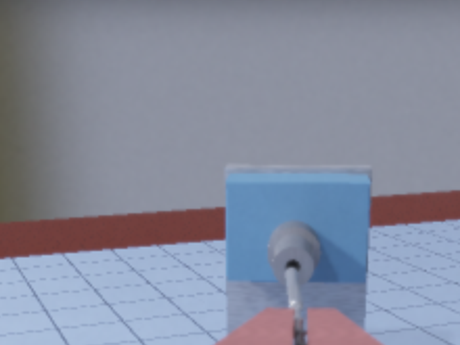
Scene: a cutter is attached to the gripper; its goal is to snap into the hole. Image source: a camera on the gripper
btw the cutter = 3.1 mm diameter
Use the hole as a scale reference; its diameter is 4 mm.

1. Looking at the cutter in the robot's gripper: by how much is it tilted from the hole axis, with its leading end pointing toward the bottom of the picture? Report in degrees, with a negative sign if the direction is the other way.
-2
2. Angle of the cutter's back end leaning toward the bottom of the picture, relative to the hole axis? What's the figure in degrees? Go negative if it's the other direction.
2
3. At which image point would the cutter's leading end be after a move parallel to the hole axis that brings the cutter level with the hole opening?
(292, 265)
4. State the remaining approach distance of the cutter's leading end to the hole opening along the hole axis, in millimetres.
Unclear from nearly end-on: roughly 0 to 21 mm. A side view would help.
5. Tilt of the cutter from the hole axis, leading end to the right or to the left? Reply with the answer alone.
left
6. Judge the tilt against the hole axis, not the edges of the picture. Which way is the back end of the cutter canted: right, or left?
It's canted right.
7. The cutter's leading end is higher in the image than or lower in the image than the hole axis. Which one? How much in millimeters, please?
0.4 mm higher
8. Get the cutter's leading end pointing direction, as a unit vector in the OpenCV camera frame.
[0.00, -0.38, 0.92]
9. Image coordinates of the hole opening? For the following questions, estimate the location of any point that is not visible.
(293, 267)
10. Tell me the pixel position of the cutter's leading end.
(291, 273)
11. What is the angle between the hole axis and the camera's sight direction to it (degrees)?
14
